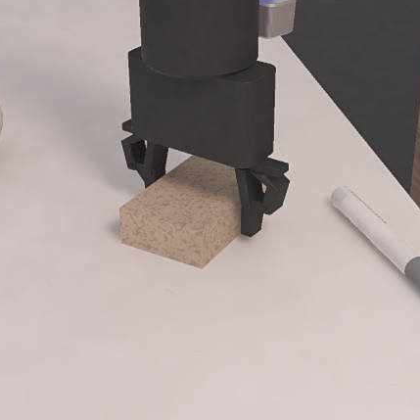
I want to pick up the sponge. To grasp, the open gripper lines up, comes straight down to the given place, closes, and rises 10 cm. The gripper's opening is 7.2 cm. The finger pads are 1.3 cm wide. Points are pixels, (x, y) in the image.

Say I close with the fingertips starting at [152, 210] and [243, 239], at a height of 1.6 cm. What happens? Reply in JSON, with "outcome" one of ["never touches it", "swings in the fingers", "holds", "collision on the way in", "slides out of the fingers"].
{"outcome": "collision on the way in"}
